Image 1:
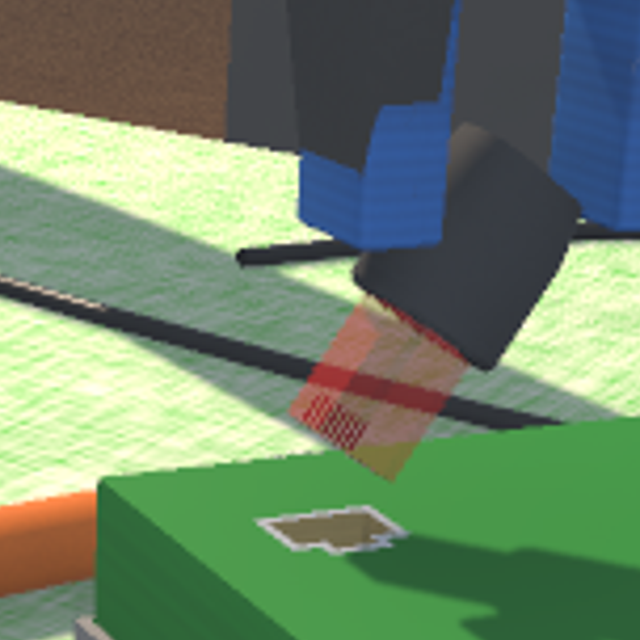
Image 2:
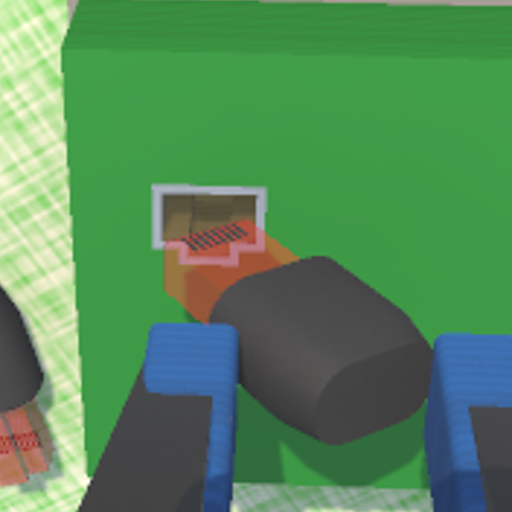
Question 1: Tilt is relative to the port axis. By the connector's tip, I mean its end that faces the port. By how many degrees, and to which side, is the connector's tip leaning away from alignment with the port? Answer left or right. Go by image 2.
34 degrees, left
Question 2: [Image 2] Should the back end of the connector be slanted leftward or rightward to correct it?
It should be slanted leftward.
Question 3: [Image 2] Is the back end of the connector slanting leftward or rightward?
It slants rightward.
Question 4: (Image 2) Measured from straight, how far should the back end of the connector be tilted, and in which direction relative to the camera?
4°, away from the camera
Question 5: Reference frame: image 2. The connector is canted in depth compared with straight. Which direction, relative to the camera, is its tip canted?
Away from the camera
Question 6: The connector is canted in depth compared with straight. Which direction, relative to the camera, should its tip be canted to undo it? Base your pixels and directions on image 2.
Toward the camera
